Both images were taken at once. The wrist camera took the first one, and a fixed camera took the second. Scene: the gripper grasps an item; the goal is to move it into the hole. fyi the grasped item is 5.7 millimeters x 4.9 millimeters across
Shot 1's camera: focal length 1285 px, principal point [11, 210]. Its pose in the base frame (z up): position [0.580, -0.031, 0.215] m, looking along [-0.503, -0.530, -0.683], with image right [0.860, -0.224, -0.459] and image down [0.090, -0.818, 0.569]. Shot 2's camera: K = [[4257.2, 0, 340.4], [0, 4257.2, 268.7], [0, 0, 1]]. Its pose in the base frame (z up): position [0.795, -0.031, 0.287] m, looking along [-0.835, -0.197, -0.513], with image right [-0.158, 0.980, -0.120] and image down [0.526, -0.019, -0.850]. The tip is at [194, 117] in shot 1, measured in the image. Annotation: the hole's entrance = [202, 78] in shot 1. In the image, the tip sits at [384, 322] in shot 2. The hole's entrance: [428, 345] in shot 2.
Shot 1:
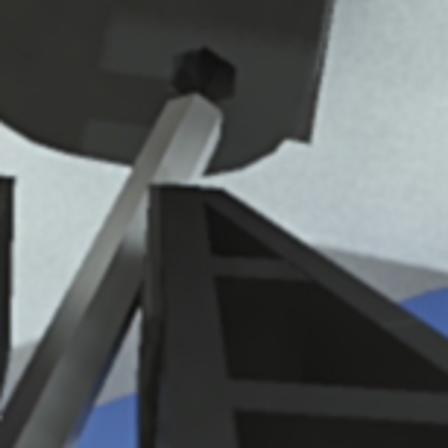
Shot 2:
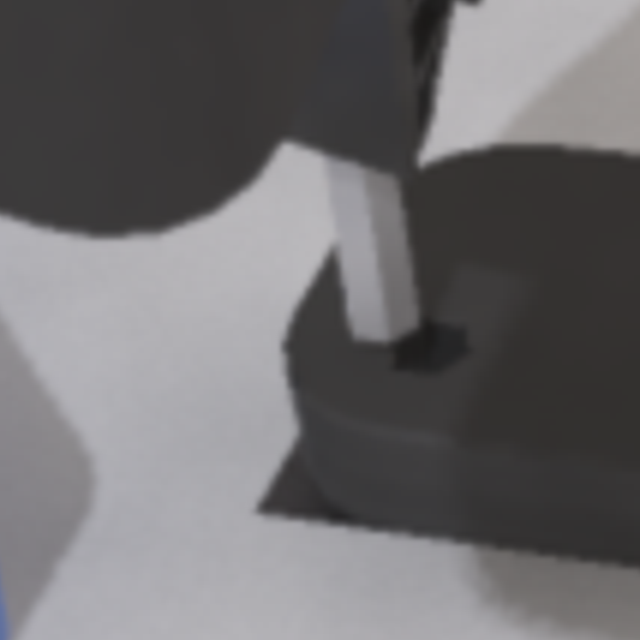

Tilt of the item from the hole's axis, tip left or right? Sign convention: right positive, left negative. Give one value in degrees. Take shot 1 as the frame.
+2.2

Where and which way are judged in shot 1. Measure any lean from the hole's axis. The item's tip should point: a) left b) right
a

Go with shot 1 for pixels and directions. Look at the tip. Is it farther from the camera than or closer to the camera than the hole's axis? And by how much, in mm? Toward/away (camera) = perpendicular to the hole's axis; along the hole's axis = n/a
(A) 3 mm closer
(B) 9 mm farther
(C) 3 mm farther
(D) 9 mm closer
C

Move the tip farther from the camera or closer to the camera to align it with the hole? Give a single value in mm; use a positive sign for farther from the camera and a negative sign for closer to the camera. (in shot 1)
-3
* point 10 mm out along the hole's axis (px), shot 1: [175, 140]
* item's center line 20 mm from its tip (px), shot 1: [129, 247]
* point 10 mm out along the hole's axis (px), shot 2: [406, 239]
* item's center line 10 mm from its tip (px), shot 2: [367, 214]
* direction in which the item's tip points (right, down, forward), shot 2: [0.13, 0.79, 0.60]
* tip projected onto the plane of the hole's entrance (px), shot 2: [388, 340]
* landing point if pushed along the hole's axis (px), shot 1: [198, 107]

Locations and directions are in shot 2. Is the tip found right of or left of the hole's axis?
left

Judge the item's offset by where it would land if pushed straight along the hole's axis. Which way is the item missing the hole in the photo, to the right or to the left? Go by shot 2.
It's missing it to the left.
